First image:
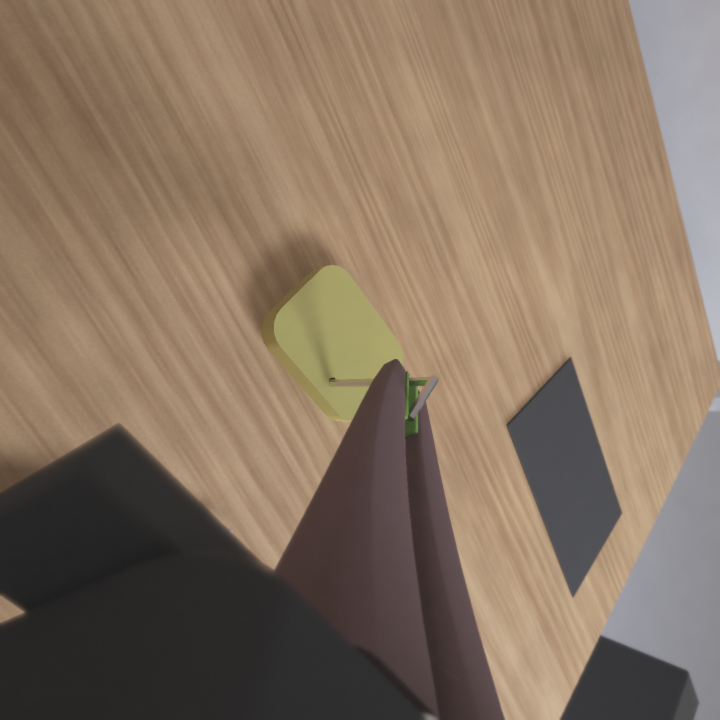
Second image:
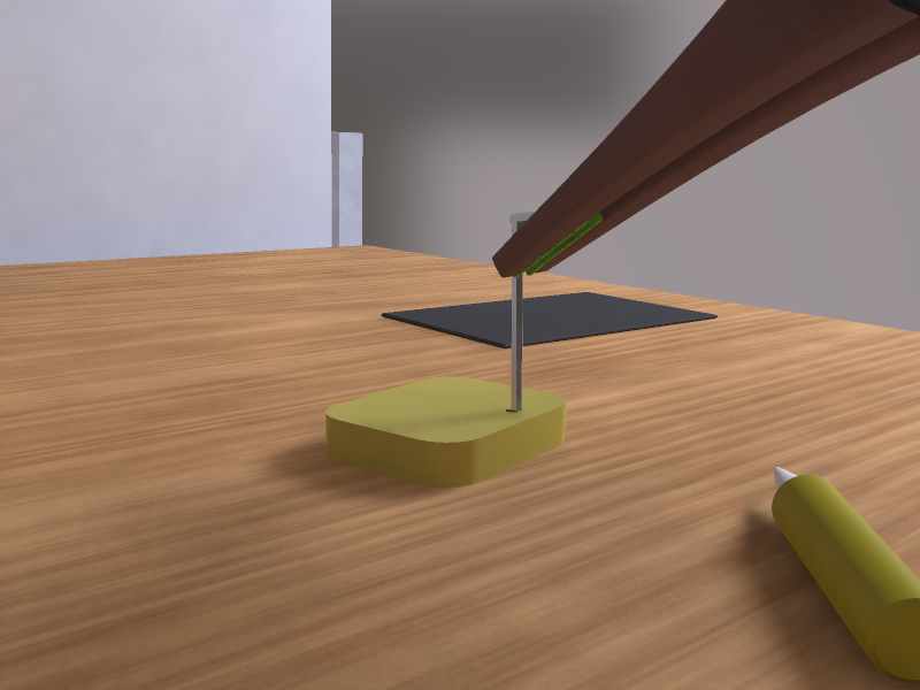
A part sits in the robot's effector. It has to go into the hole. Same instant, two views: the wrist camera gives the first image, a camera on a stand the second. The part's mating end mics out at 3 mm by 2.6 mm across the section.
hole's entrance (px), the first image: [332, 380]
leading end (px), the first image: [330, 383]
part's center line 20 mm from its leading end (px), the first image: [368, 382]
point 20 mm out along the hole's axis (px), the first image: [363, 379]
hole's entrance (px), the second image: [511, 410]
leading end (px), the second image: [516, 410]
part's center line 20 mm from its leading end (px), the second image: [517, 331]
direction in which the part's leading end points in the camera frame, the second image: [0.00, 1.00, 0.03]
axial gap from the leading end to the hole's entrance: 0 mm
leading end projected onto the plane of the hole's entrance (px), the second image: [516, 411]
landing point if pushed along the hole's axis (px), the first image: [330, 383]
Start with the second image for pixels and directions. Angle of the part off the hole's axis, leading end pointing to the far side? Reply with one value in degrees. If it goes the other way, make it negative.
-10
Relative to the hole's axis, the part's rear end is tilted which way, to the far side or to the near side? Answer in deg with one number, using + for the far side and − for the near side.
10
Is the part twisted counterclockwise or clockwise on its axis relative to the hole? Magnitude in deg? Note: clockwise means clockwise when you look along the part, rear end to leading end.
Can't tell exactly from this view: probably between 23° clockwise and 14° counterclockwise. I'd look again from closer, or from another side.
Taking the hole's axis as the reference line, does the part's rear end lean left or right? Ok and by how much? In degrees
2° left
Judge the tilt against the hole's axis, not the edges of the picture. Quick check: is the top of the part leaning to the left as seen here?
Yes.
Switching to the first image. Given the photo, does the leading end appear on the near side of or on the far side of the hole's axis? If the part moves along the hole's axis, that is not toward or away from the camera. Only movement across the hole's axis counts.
near side
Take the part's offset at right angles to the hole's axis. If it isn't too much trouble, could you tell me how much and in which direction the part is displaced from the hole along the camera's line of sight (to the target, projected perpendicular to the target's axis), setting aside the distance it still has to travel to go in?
1 mm toward the camera
